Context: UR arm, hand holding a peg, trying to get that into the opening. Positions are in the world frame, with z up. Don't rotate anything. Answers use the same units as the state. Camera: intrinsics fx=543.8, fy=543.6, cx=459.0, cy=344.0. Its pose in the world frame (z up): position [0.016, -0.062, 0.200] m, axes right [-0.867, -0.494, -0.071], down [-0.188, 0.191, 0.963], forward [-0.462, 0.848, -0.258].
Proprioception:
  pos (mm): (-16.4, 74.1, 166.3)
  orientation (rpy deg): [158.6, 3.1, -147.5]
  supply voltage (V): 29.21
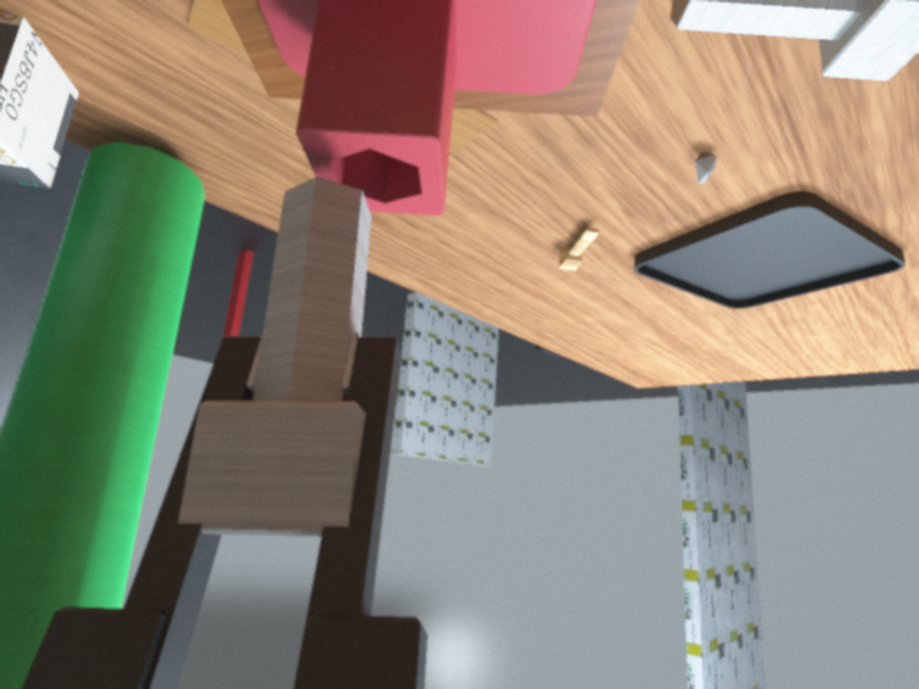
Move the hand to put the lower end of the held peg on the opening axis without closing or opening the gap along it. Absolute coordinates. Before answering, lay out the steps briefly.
Now at (-16.4, 74.1, 166.3)
Move by (-11.3, -5.0, 0.0)
x: -16.4 - 11.3 = -27.7
y: 74.1 - 5.0 = 69.1
z: 166.3 + 0.0 = 166.3
So: (-27.7, 69.1, 166.3)
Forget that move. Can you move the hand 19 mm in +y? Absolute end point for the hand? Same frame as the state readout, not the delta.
(-16.4, 93.1, 166.3)
